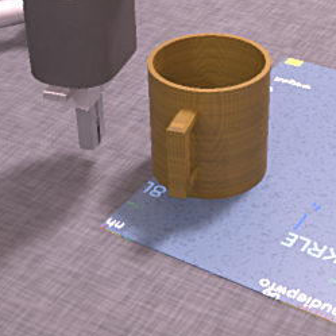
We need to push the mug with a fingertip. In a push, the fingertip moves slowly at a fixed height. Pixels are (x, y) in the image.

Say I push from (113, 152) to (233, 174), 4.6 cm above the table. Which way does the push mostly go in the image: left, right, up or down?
right

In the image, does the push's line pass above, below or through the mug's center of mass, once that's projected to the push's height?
Below it

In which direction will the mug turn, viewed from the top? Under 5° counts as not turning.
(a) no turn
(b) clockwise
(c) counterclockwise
c
